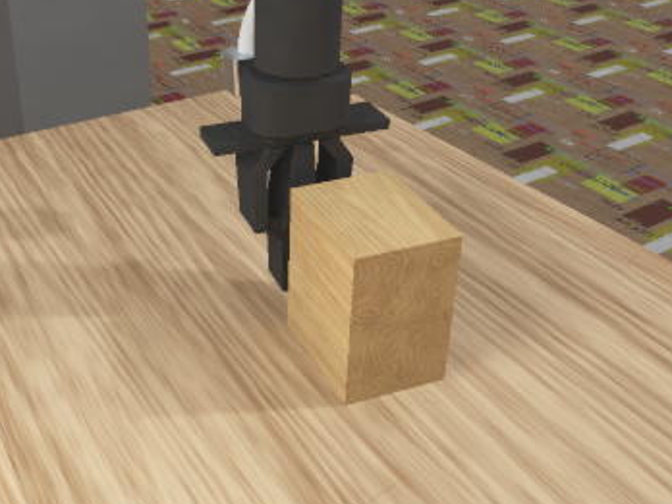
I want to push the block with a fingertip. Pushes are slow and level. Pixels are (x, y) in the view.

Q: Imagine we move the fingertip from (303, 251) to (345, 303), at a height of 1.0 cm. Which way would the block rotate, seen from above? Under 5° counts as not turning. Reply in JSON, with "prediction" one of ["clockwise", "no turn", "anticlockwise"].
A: {"prediction": "no turn"}
